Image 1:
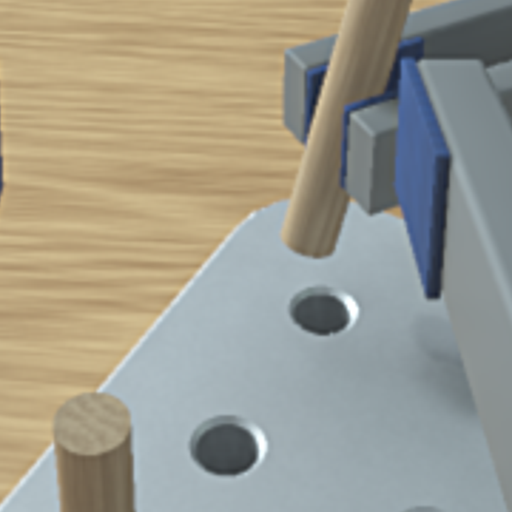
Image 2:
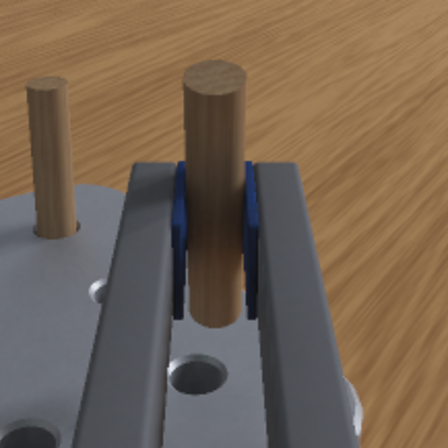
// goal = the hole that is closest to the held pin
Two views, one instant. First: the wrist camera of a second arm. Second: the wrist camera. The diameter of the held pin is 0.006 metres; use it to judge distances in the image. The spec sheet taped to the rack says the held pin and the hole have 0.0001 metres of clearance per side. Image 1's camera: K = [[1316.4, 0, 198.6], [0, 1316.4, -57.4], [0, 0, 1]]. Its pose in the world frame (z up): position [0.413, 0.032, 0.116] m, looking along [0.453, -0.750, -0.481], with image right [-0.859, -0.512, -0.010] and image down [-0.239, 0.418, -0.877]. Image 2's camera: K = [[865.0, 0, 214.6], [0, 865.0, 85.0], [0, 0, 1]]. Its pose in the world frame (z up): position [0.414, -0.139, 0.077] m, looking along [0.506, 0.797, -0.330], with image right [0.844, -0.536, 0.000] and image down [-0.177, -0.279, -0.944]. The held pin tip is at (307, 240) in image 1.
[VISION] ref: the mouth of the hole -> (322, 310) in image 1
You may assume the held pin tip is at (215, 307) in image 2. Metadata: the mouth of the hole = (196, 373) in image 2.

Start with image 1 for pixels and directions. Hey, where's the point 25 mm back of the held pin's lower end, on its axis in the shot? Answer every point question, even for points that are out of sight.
(369, 35)

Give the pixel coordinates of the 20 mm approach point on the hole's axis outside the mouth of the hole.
(329, 164)

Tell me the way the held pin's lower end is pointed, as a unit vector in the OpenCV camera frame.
[-0.22, 0.90, 0.37]

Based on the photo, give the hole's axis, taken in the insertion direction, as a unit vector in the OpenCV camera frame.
[0.01, 0.88, 0.48]

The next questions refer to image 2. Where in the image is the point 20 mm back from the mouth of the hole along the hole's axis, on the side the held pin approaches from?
(194, 221)

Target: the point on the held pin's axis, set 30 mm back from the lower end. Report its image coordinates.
(214, 92)

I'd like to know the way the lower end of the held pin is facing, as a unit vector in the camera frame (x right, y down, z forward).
[0.00, 0.83, 0.56]

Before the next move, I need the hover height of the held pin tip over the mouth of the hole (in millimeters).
8 mm

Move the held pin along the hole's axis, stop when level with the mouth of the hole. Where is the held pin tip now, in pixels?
(215, 369)

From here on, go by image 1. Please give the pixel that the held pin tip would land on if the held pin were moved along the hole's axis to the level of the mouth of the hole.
(305, 299)

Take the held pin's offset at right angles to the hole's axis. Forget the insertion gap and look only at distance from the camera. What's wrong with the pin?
Too far from the camera.

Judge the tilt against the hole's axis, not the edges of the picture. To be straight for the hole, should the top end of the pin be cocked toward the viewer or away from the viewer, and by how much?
Toward the viewer, 8.0°

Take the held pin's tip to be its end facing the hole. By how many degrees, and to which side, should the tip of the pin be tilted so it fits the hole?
12.3° to the right

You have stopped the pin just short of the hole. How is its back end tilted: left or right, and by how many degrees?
Right, 12.3°

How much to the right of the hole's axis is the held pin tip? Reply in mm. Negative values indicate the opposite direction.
-2

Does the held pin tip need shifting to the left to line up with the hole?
no

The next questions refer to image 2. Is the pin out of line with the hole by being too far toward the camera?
No
